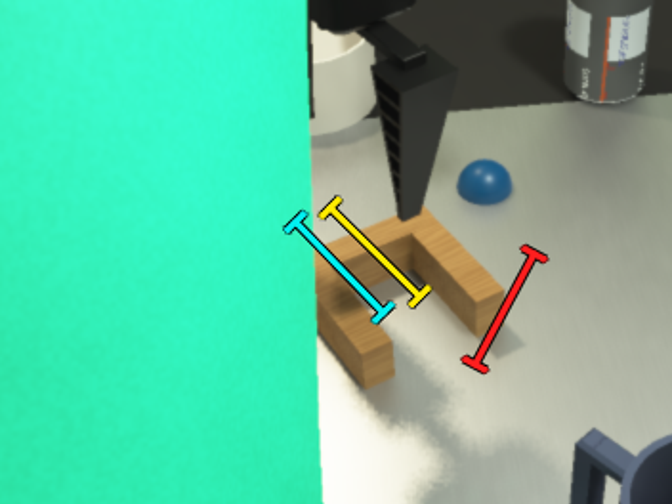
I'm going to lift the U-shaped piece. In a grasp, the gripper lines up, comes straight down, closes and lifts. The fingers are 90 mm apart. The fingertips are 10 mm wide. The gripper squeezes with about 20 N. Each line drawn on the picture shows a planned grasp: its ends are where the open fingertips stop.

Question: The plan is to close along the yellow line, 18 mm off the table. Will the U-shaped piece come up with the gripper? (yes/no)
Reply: yes
